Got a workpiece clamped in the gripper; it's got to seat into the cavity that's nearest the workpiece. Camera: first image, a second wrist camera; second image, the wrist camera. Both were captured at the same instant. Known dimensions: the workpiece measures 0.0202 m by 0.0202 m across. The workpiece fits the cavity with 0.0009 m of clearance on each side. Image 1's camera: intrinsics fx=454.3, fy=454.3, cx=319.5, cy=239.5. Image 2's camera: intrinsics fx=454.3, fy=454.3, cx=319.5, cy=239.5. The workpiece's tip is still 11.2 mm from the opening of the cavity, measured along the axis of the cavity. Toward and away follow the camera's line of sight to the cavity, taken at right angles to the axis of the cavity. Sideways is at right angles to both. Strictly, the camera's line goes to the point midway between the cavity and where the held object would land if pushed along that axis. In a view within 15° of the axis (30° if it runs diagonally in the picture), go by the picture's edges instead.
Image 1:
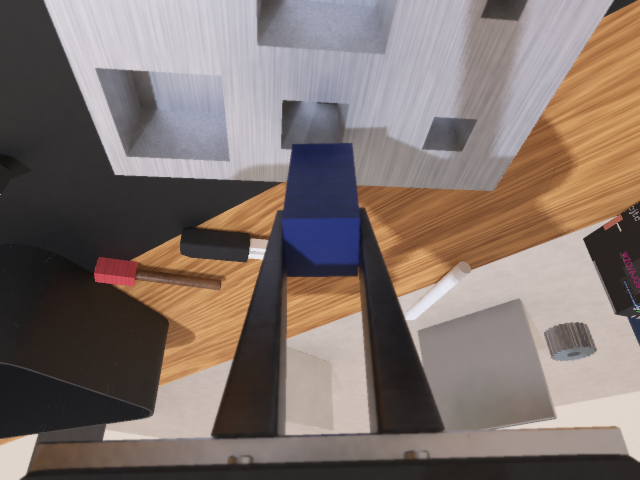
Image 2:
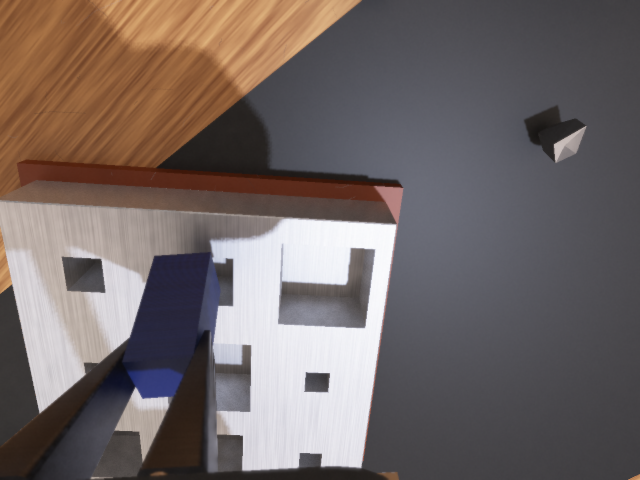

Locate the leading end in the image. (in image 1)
[322, 170]
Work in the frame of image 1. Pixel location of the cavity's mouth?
[313, 127]
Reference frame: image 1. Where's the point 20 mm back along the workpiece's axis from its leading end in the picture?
[322, 200]
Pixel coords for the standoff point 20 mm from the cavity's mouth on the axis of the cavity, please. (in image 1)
[314, 170]
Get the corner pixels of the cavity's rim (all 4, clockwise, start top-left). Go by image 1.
[282, 99], [349, 103], [340, 152], [280, 149]
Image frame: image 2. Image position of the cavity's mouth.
[206, 281]
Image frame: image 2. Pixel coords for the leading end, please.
[188, 273]
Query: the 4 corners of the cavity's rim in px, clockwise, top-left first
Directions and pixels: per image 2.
[177, 255], [233, 258], [233, 306], [179, 303]
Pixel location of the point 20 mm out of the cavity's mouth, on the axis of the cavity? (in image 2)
[194, 307]
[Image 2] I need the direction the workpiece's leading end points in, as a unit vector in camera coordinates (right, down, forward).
[-0.07, -0.66, 0.75]
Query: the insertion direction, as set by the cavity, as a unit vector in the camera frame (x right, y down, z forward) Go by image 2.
[-0.02, -0.38, 0.92]
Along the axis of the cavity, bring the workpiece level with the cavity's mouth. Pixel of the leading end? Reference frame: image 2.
[195, 260]
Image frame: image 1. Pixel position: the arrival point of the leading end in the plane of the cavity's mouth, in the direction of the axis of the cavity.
[321, 147]
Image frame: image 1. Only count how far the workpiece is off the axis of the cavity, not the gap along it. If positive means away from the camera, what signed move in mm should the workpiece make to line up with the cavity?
-9.5 mm
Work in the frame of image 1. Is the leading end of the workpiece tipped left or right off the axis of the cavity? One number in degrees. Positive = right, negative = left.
+2
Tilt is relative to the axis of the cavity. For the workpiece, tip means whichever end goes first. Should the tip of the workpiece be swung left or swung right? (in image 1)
It should be swung left.
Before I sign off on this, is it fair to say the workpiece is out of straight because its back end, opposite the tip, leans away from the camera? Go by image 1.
No
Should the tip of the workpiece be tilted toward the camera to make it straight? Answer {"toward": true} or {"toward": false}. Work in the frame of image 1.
{"toward": true}
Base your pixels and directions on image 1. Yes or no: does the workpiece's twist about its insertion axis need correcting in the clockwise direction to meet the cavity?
Yes
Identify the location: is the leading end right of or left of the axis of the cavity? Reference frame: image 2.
left
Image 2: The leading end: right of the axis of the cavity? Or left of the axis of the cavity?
left
